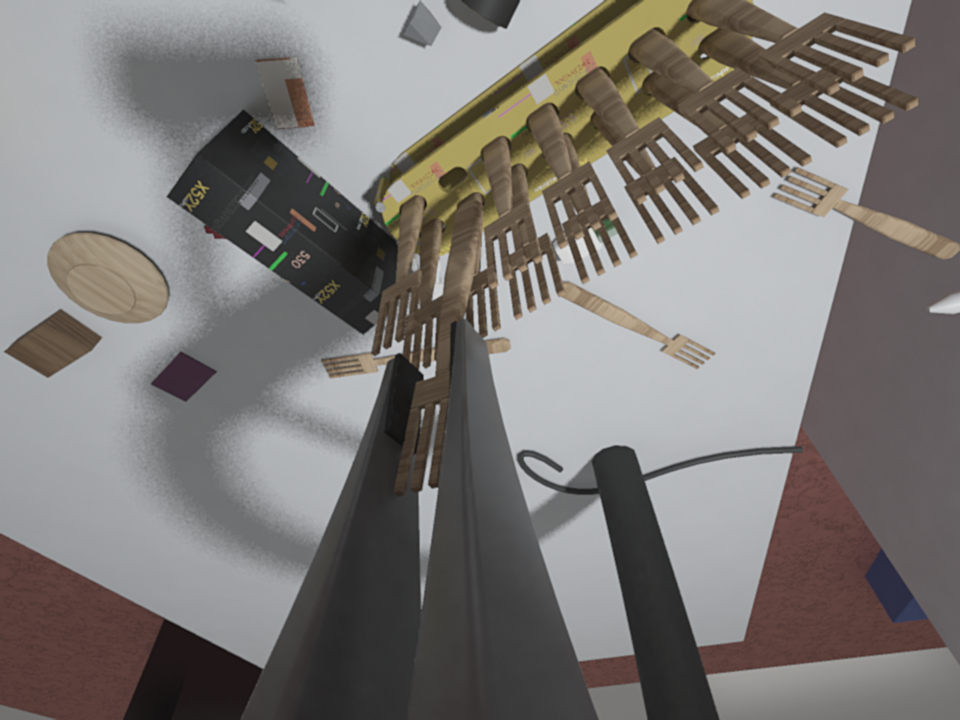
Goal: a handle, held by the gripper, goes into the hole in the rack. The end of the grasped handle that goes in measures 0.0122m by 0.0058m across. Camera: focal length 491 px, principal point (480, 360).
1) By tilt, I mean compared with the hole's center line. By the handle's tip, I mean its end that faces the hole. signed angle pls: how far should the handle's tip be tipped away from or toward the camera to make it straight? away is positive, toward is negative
+4°

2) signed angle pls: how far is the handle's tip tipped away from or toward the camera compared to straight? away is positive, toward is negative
-4°

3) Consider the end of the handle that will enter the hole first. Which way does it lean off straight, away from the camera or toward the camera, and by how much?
Toward the camera, 4°

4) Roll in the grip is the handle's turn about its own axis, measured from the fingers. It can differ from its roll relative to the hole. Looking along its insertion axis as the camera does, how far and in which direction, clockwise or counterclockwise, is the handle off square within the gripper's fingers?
It's 4° clockwise off square in the fingers.

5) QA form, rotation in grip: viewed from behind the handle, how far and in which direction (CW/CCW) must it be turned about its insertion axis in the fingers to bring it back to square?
4° CCW

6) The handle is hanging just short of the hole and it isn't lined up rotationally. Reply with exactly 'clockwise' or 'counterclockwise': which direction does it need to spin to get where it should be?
counterclockwise

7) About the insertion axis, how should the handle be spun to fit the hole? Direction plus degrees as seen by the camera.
CCW 4°

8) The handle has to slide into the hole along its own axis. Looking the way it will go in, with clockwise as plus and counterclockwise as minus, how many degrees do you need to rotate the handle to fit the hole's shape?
-4°

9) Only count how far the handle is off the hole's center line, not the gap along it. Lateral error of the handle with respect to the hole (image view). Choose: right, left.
Right

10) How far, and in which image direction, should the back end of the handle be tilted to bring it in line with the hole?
6° to the right

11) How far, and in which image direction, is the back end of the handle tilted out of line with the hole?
6° to the left

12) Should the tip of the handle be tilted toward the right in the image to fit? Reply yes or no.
no

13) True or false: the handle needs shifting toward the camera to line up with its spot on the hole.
True

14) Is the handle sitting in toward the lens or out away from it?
out
